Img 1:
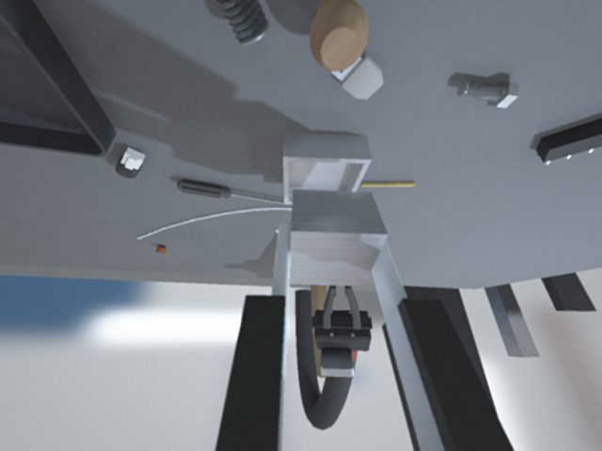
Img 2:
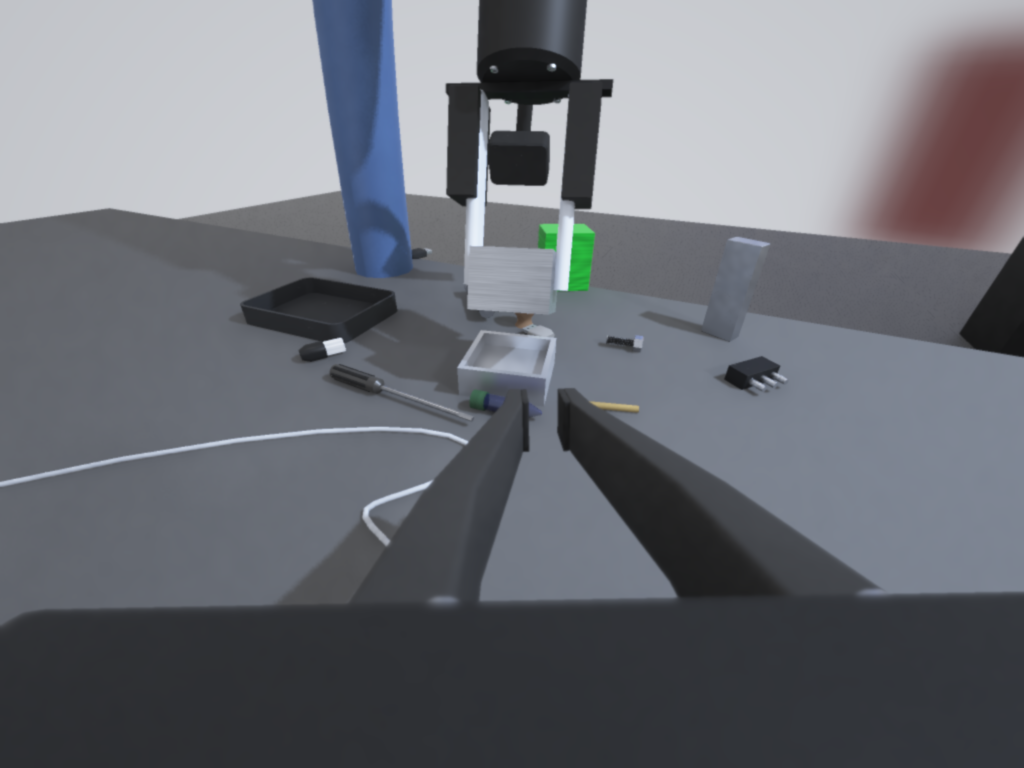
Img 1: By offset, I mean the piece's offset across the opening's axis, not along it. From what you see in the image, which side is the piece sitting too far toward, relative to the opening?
The right
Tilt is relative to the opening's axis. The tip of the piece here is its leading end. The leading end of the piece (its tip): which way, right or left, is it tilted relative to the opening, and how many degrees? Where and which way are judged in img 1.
Left, 2°
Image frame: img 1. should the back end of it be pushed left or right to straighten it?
left
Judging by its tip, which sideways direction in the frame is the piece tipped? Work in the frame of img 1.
Left
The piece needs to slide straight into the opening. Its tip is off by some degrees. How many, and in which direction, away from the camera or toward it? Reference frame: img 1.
20 degrees, away from the camera.
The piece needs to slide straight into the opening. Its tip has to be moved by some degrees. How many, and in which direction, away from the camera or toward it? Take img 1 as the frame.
20 degrees, toward the camera.
